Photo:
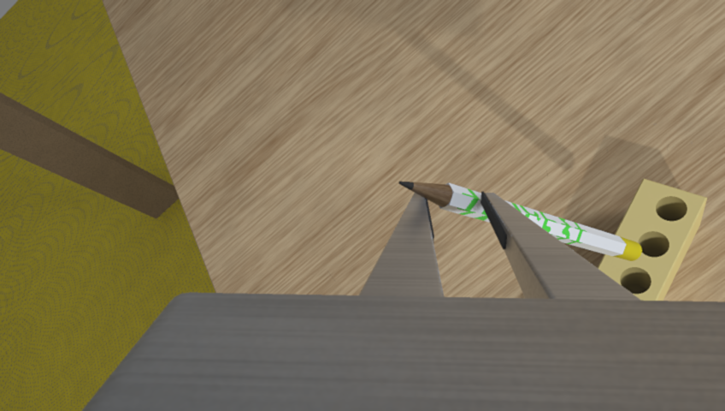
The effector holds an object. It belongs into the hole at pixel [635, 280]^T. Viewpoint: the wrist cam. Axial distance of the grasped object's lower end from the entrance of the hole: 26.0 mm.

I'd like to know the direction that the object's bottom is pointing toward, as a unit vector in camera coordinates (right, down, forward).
[0.83, 0.21, 0.51]
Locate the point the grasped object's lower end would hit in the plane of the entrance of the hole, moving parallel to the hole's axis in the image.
(633, 265)
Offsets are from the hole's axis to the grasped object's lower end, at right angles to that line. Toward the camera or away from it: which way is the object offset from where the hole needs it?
Away
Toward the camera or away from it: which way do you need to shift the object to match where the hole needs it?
Toward
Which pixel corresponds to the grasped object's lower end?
(632, 251)
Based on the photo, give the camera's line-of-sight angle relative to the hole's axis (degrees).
14.6
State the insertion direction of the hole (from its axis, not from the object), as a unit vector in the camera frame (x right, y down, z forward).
[0.46, 0.38, 0.81]
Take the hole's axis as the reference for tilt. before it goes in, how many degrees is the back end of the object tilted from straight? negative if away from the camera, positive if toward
+6.8°
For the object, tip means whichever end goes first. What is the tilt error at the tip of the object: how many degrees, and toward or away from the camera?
6.8° away from the camera
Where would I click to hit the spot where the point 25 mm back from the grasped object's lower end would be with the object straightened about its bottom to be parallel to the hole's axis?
(631, 234)
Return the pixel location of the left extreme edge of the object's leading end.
(624, 252)
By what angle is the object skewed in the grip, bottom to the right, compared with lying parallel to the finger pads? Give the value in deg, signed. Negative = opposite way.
53.2
